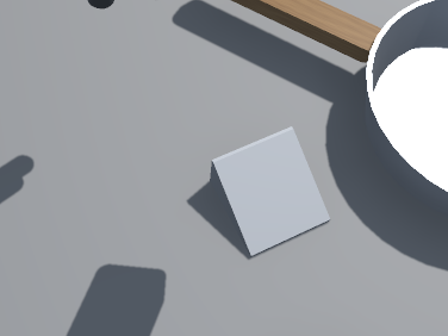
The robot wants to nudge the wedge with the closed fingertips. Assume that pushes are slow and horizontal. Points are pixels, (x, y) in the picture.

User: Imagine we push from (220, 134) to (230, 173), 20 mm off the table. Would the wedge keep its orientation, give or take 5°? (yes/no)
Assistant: no

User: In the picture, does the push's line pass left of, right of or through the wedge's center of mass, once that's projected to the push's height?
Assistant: Left of it

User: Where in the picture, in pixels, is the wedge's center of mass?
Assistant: (264, 183)
